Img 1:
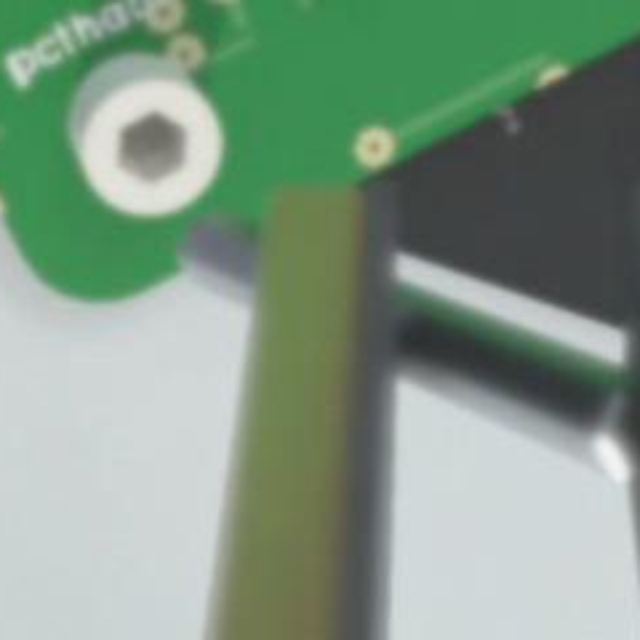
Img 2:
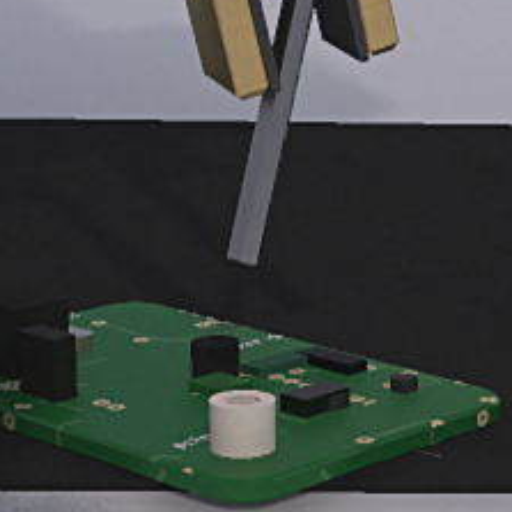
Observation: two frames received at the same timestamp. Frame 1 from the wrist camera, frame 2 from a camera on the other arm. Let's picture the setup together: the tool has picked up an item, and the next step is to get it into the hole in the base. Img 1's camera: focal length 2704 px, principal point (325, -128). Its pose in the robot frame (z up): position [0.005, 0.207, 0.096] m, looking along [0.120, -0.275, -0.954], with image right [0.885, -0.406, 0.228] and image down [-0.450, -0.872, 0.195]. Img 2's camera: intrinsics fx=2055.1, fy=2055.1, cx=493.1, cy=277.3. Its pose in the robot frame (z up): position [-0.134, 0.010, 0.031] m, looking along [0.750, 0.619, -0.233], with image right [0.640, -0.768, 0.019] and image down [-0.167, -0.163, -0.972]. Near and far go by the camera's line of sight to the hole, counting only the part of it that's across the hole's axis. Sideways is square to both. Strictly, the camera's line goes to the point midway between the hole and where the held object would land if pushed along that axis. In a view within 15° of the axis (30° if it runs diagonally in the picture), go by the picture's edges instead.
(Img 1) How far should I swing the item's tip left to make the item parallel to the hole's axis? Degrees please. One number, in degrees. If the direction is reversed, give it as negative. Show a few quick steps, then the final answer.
Tip at (209, 247)
30 mm back along its center line: (587, 407)
If it were straight, that would be at (373, 534)
The difference has a component of 250.9 px right
At about 28.96 px/mm, that's 250.9 / 28.96 = 8.7 mm
Its tail end leans asin(8.7 / 30) = 17° that way, so its tip points left
Answer: -17
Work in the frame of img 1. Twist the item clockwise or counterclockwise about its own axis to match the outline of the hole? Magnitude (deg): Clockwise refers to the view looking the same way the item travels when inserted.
Counterclockwise, 24°
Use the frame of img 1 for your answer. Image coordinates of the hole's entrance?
(152, 148)
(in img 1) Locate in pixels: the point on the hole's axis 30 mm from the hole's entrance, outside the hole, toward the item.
(279, 370)
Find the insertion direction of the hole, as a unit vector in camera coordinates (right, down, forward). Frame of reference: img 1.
[-0.23, -0.19, 0.95]
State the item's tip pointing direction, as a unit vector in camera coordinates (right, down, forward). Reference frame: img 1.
[-0.48, -0.07, 0.88]
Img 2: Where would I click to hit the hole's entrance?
(242, 399)
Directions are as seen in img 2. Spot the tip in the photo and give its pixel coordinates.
(242, 263)
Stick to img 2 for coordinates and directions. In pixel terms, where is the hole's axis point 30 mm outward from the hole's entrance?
(239, 114)
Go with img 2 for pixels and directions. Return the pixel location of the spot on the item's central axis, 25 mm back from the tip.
(293, 24)
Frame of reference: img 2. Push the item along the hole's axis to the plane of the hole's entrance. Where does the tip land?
(243, 399)
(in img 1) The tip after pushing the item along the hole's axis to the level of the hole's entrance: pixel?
(154, 151)
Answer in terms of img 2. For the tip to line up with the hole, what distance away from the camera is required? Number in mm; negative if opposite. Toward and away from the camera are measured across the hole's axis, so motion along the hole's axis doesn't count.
0.1
